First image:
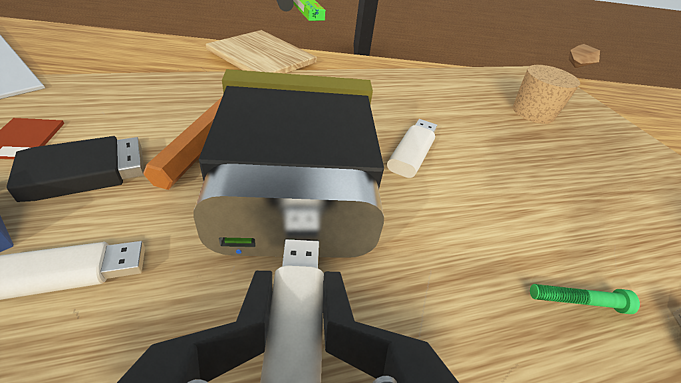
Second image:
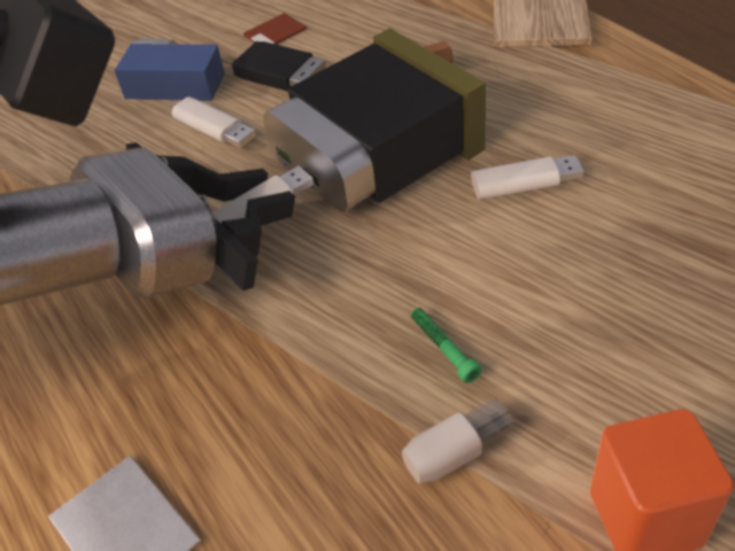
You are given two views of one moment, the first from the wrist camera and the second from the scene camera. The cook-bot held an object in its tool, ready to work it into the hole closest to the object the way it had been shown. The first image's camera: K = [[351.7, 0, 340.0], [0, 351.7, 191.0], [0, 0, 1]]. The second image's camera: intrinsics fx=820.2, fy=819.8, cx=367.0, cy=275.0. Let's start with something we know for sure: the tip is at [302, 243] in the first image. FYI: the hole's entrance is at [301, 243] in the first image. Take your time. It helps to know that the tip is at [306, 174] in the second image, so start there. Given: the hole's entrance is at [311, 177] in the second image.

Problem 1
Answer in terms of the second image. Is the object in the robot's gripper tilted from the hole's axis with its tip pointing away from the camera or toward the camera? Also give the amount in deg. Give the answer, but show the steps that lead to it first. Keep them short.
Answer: If it were straight, the object would be seen about 68° from end-on
It's seen about 72° from end-on
Its tail end leans 72 - 68 = 4° away from the camera, so its tip points toward the camera
Answer: Toward, 4°

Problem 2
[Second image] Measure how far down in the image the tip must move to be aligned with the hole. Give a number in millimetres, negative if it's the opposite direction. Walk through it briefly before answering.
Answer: Tip at [306, 174], hole at [311, 177]
Gap along the axis ≈ 2.2 mm
Pushed straight in, it lands at [310, 172]
Its miss has a component of 4.5 px up in the image
Scale that way ≈ 2.13 px/mm
Offset = 4.5 / 2.13 = 2.1 mm
Answer: +2.1

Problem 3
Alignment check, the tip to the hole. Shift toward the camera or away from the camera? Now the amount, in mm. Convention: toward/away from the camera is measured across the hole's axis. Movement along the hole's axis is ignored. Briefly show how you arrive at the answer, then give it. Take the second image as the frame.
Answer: The second image: tip at [306, 174], hole at [311, 177]
The first image: tip at [302, 243], hole at [301, 243]
Let g be the gap along the axis, d the offset away from the second image's camera, and s the offset downward in the second image
s ≈ -2.1 mm
In the second image it looks 1.3 mm out along the axis: 0.93 g + 0.37 d = 1.3
In the first image it looks 0.1 mm across the axis (right is positive): -0.73 d + 0.68 s = 0.1
Solving: g = 2.2 mm, d = -2.1 mm
Answer: Away, 2.1 mm
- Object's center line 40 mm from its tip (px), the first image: [292, 360]
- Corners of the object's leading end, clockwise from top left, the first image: [285, 238], [319, 240], [318, 247], [285, 246]
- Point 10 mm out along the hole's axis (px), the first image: [301, 266]
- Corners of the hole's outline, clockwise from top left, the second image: [302, 166], [318, 179], [319, 187], [304, 175]
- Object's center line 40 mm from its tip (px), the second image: [234, 217]
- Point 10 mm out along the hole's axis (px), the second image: [294, 187]
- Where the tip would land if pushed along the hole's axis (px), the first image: [302, 238]
